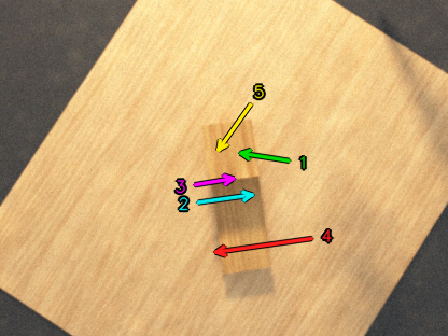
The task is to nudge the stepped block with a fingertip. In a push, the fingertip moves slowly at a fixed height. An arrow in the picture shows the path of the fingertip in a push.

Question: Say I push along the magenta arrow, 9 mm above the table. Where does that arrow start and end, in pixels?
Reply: From [195, 184] to [233, 178]

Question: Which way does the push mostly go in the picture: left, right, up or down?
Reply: right

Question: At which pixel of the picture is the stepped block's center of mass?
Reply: [234, 178]

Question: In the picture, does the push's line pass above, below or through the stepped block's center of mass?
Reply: Through it

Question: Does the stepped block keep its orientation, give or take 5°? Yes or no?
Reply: Yes
